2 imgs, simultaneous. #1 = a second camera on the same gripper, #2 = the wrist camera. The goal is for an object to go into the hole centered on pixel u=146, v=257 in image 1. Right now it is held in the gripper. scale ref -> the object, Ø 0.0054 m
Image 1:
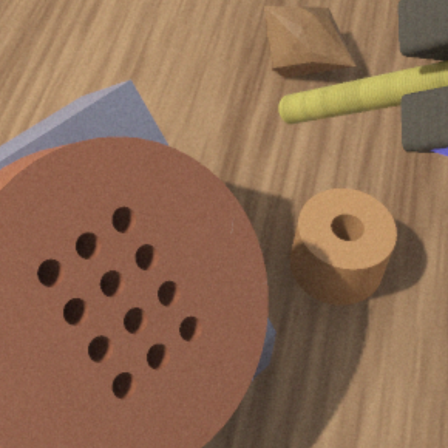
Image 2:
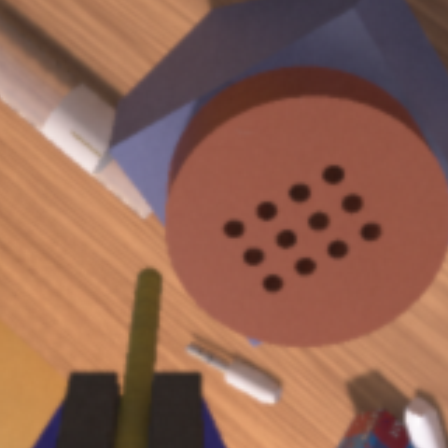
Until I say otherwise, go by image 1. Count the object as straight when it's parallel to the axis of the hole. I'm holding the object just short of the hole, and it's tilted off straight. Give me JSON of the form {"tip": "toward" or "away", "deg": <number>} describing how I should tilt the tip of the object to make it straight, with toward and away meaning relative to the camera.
{"tip": "away", "deg": 3.5}

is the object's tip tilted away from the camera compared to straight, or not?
no

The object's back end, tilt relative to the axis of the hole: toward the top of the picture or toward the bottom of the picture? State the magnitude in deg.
0.1° up

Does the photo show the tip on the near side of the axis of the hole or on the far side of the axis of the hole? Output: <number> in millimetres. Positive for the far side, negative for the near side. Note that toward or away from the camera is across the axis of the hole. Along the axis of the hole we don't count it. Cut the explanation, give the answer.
11.0

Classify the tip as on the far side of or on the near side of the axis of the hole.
far side
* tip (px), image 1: (290, 109)
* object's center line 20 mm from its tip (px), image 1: (368, 94)
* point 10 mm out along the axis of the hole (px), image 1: (169, 258)
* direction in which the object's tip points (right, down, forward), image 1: [-0.61, 0.04, 0.79]
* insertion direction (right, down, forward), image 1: [-0.56, 0.03, 0.83]
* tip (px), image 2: (149, 279)
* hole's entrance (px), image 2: (266, 211)
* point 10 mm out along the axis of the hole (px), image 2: (269, 233)
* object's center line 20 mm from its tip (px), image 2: (143, 339)
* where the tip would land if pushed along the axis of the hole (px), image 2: (158, 179)
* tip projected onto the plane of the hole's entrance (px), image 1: (180, 132)
